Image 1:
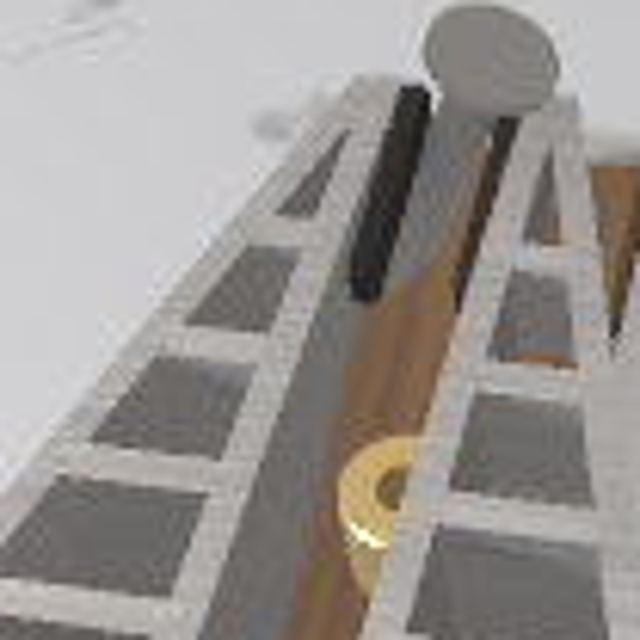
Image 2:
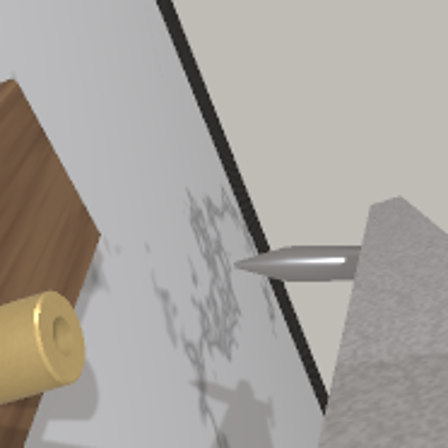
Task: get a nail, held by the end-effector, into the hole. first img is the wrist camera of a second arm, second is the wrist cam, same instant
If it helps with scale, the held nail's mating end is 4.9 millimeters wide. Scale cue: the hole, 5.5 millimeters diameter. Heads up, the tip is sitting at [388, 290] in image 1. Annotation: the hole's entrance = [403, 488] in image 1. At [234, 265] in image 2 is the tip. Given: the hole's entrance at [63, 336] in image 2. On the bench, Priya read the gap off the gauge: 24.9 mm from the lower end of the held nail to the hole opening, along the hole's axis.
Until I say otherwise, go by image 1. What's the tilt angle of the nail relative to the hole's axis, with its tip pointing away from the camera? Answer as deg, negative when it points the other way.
6

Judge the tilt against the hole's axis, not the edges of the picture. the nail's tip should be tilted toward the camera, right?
yes
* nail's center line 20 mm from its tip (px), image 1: [449, 152]
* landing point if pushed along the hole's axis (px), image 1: [416, 448]
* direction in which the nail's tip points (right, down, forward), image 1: [-0.32, 0.44, 0.84]
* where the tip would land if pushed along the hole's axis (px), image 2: [71, 315]
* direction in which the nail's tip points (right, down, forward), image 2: [-1.00, 0.01, -0.03]
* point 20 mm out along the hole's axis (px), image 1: [381, 366]

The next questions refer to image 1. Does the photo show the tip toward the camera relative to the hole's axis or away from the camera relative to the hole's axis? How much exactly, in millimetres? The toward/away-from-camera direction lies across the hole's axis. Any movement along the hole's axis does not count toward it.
away, 4.4 mm

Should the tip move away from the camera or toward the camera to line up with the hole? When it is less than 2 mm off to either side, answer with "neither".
toward

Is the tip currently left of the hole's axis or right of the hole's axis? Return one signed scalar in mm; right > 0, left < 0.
1.9

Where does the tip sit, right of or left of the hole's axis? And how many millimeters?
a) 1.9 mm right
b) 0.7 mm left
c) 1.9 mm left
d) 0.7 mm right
a
